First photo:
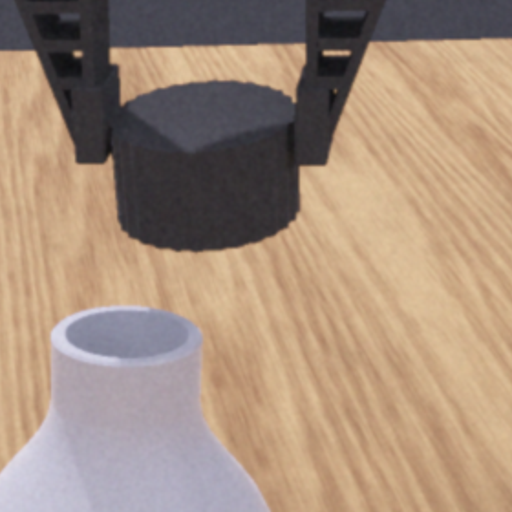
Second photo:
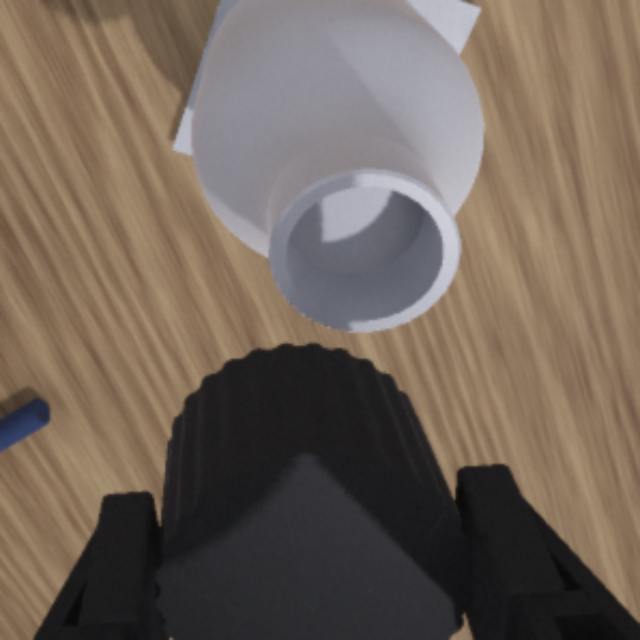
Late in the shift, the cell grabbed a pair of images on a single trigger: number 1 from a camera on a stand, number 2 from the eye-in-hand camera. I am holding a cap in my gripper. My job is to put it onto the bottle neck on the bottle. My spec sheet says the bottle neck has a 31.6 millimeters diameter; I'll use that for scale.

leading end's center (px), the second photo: [295, 455]
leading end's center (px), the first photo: [208, 211]
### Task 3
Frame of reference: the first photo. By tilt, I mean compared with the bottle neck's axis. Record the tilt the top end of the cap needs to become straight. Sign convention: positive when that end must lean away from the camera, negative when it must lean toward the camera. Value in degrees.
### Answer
6°
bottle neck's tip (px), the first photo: [126, 333]
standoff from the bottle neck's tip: 20.0 mm
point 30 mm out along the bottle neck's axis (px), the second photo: [398, 391]
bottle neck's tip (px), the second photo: [364, 256]
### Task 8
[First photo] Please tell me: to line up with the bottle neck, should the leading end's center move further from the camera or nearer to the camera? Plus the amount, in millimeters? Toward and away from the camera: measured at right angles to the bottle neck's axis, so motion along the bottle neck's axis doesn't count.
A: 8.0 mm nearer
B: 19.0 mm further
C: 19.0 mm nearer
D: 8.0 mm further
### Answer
C
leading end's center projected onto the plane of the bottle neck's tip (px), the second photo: [289, 362]
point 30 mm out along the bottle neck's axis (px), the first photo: [128, 193]
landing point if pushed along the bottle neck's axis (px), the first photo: [205, 300]
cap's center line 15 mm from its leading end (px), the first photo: [204, 144]
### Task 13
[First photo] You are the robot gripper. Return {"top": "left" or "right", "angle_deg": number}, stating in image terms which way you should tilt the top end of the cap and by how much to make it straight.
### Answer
{"top": "right", "angle_deg": 5}
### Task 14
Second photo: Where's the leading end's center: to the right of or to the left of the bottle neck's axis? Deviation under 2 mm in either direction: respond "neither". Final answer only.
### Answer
left
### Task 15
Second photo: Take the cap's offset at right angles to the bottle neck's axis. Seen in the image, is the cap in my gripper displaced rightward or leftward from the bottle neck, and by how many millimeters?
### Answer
Leftward, 15.1 mm
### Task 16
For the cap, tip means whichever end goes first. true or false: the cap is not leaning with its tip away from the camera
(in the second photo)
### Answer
false
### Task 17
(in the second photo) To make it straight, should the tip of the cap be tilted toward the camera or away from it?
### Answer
The tip should be tilted 6° toward the camera.
